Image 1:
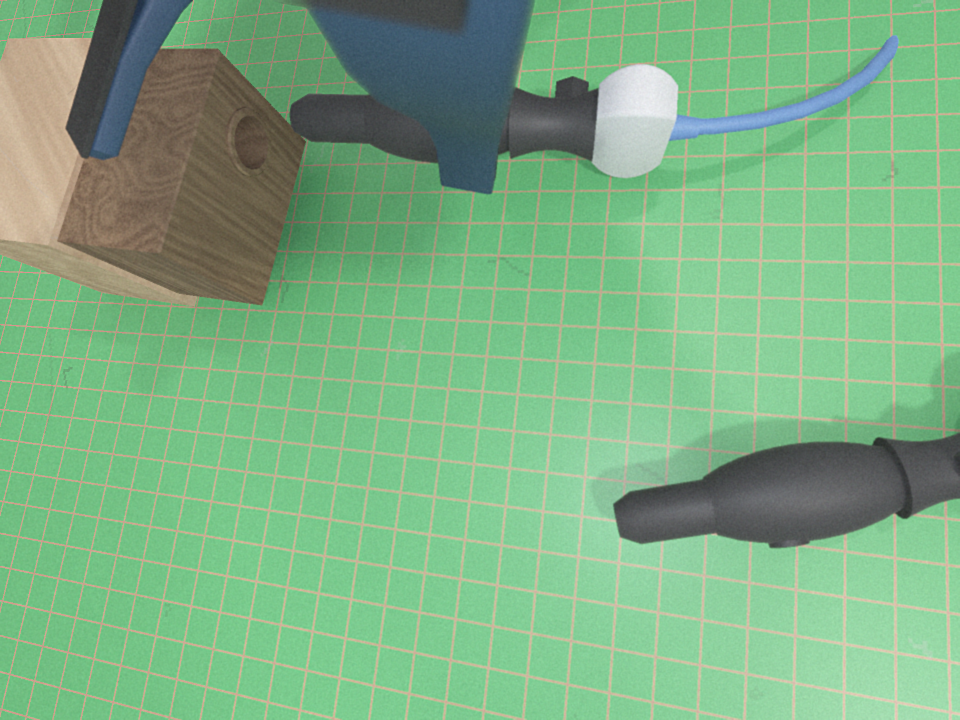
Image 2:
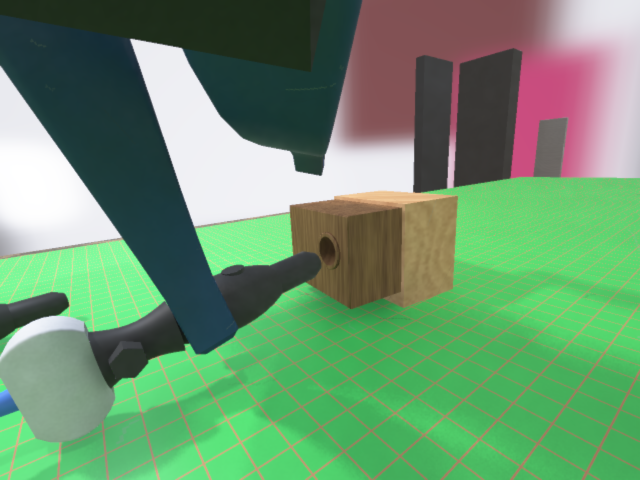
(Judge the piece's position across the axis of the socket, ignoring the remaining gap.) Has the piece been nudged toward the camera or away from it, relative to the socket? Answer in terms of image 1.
Away from it

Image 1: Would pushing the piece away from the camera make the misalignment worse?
Yes

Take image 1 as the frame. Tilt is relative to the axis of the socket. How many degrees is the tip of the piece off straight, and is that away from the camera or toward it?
9.9°, toward the camera

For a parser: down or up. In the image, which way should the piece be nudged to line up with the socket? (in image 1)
down

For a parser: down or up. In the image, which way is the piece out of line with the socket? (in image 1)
up

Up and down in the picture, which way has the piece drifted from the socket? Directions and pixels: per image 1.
Up
